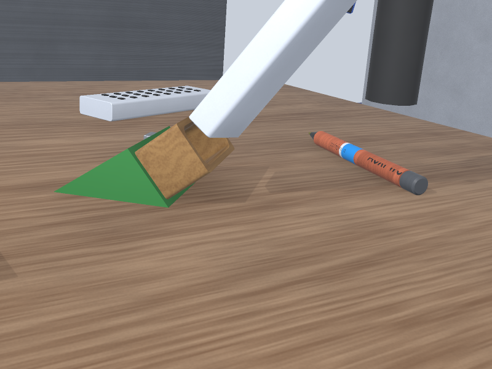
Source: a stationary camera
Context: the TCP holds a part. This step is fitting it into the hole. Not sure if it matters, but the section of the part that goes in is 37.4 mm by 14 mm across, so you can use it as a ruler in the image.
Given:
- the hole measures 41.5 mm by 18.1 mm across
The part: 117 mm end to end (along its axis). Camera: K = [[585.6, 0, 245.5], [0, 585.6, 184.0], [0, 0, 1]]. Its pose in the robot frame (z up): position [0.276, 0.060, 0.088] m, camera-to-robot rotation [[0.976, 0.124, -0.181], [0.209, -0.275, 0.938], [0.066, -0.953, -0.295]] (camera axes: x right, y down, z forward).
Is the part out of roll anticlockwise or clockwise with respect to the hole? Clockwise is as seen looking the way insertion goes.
clockwise
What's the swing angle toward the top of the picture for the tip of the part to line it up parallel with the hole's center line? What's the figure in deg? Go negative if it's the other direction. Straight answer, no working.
16
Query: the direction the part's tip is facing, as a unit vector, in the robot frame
[-0.59, -0.05, -0.81]
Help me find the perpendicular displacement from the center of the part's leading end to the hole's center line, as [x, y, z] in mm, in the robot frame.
[1.3, 0.0, -1.6]
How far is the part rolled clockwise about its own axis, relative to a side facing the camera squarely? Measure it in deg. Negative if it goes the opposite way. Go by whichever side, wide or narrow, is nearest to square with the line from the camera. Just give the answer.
18
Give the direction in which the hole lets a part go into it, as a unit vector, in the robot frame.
[-0.79, 0.00, -0.62]
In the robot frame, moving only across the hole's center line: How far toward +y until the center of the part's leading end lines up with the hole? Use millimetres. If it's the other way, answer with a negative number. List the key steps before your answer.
Move toward the bottom of the picture ≈ 2.0 mm, along [0.62, -0.01, -0.79]
Move further from the camera ≈ 0.0 mm, along [0.01, 1.00, -0.01]
y: 2.0 × -0.01 + 0.0 × 1.0 = 0.0 mm
So: 0.0
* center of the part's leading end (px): (214, 127)
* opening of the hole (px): (208, 137)
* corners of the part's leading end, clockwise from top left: (187, 116), (219, 118), (239, 137), (208, 138)
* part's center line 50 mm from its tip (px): (285, 44)
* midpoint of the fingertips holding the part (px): (332, 1)
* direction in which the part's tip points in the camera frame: [-0.64, 0.71, 0.29]
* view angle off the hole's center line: 70°
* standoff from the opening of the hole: 5.3 mm
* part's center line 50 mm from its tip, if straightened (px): (304, 68)
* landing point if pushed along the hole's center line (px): (205, 133)
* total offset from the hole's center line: 2.0 mm
